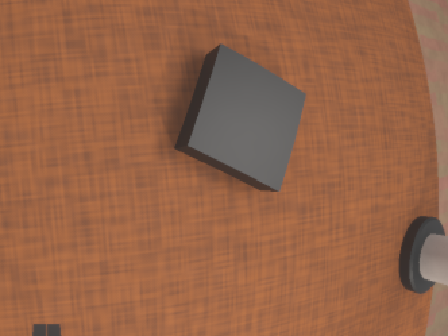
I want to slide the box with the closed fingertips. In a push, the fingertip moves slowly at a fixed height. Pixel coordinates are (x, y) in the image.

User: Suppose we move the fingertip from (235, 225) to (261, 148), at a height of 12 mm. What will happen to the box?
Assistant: It slides, and turns counterclockwise by about 20° (seen from above).
